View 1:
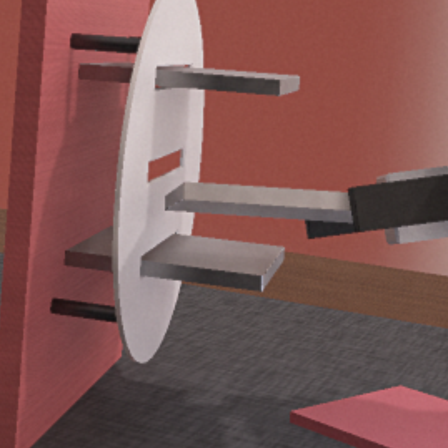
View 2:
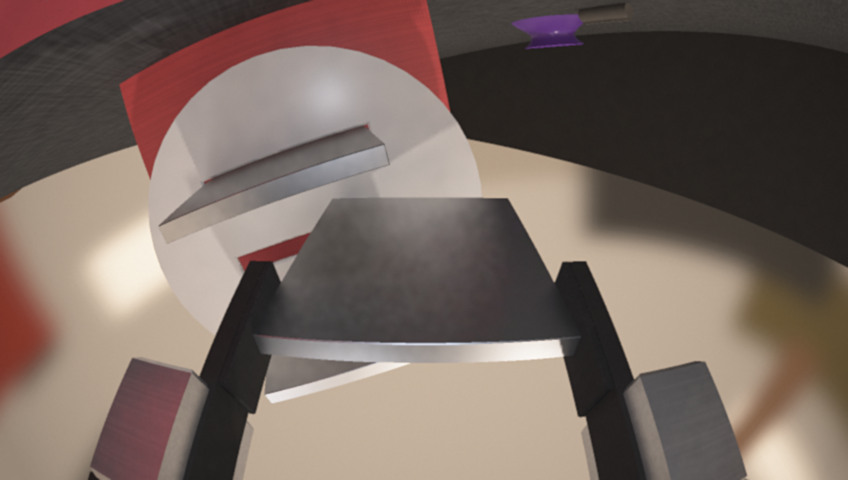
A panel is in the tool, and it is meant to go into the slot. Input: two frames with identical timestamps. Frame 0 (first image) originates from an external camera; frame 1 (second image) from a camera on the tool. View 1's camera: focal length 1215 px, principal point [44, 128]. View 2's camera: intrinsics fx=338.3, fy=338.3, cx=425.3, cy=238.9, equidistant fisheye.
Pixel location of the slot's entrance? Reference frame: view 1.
[167, 165]

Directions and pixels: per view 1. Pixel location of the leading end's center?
[173, 197]

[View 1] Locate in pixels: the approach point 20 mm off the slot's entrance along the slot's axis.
[227, 171]

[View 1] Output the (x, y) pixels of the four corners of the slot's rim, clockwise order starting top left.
[149, 163], [185, 148], [183, 167], [147, 184]

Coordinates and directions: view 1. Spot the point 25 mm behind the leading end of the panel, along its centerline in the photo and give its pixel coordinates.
[256, 202]

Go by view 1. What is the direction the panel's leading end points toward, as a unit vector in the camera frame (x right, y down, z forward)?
[-1.00, -0.07, 0.02]

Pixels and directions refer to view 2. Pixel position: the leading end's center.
[420, 204]

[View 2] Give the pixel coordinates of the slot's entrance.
[313, 241]

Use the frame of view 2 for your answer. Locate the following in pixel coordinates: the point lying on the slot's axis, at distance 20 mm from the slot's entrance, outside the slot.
[311, 268]

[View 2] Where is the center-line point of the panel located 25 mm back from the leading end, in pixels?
[418, 242]

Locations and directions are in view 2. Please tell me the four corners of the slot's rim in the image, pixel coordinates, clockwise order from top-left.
[236, 258], [390, 207], [394, 224], [244, 273]

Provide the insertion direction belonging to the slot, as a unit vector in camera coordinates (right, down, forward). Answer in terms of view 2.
[-0.27, -0.41, 0.87]

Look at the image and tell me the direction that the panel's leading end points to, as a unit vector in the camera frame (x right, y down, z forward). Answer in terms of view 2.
[0.00, -0.48, 0.88]

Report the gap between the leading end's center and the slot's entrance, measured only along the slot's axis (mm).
10

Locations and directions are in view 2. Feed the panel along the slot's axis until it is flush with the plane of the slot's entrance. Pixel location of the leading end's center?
[412, 195]

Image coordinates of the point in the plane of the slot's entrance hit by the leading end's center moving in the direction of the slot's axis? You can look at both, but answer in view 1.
[140, 193]

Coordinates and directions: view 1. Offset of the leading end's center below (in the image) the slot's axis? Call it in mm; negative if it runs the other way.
+10

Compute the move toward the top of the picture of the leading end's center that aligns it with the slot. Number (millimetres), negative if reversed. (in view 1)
+10

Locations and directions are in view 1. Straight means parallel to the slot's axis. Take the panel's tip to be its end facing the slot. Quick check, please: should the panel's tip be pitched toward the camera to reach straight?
No

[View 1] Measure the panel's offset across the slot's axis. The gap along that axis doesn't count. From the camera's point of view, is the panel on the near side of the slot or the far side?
The near side.

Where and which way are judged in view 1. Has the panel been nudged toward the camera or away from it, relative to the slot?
Toward it

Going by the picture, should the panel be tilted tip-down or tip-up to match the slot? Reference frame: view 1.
tip-up

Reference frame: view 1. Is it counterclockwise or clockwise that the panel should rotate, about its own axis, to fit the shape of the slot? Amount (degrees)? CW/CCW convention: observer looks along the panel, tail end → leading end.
12 deg counterclockwise

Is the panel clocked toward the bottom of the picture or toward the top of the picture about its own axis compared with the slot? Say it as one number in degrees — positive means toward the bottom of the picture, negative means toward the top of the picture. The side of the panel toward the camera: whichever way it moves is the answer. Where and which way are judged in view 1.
-12
